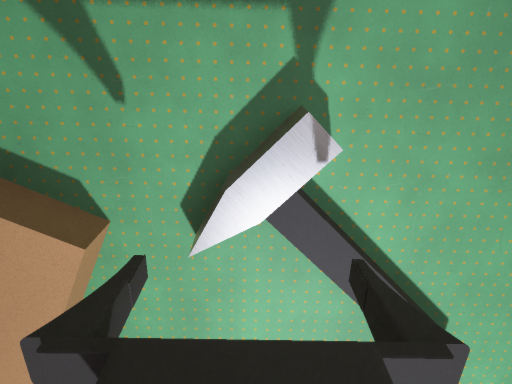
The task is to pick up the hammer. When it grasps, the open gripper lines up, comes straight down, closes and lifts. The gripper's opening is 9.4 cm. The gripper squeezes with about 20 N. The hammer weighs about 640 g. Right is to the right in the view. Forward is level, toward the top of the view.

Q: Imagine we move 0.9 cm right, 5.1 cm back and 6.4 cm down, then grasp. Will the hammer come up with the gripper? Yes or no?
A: No
